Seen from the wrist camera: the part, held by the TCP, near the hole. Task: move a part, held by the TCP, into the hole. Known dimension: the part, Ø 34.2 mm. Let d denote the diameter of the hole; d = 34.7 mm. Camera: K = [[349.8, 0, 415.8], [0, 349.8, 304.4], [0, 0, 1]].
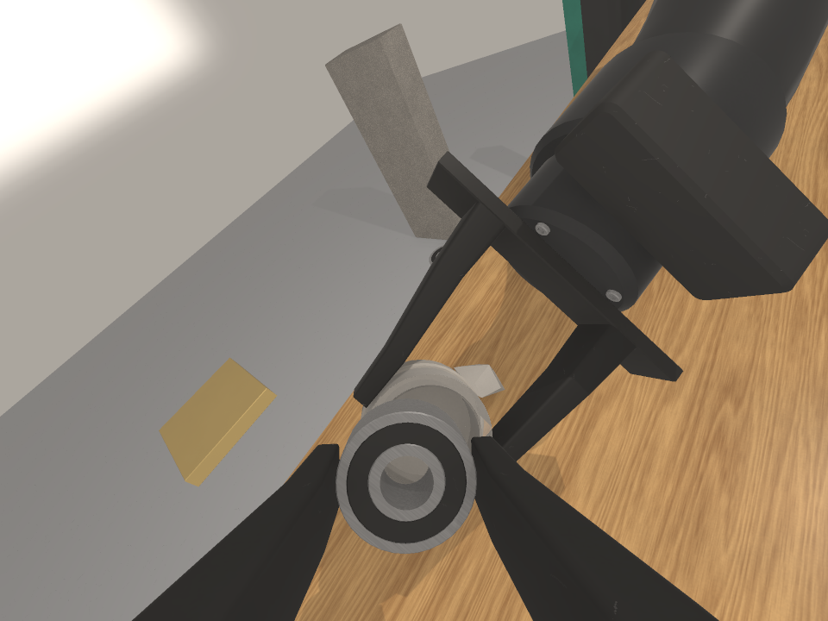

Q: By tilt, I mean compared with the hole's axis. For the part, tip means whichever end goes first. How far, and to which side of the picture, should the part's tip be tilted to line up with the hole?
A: 4° to the left
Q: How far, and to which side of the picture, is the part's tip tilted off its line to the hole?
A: 4° to the right
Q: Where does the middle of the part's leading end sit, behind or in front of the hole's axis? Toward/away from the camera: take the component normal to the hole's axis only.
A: In front
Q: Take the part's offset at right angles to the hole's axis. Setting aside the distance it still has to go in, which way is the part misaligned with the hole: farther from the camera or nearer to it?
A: Nearer
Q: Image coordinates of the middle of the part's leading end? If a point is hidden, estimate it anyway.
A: x=406, y=460
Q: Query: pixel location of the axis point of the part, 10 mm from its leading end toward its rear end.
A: x=406, y=477
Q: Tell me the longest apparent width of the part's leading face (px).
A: 125 px
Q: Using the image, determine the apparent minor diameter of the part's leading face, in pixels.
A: 122 px
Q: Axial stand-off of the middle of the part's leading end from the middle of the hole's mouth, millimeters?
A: 17.1 mm
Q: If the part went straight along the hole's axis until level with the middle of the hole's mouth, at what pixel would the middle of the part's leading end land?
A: x=401, y=437
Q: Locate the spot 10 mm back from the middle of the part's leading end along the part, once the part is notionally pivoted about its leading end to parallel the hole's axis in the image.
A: x=409, y=477
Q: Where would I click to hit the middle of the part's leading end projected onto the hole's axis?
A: x=438, y=462
